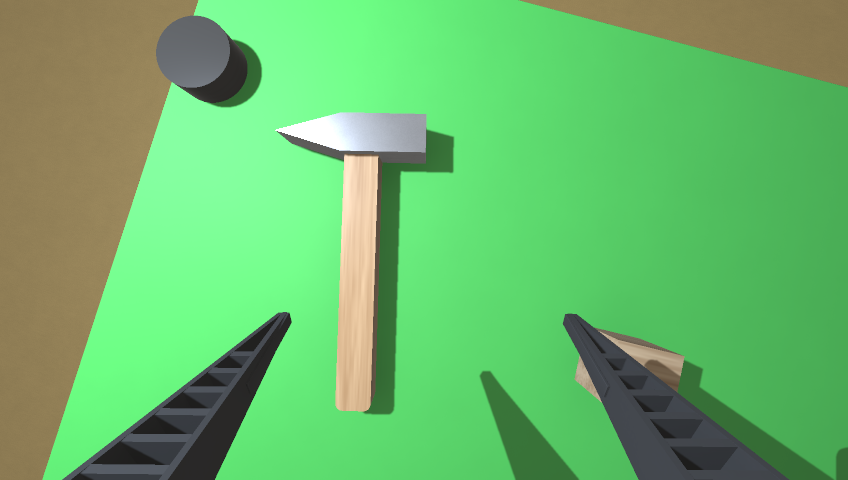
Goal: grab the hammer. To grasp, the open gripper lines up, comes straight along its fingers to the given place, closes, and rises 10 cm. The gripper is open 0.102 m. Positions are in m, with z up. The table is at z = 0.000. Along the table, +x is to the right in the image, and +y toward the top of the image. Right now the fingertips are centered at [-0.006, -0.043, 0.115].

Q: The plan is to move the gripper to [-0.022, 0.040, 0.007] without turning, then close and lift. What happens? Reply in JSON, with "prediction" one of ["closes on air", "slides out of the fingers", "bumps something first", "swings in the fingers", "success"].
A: {"prediction": "swings in the fingers"}
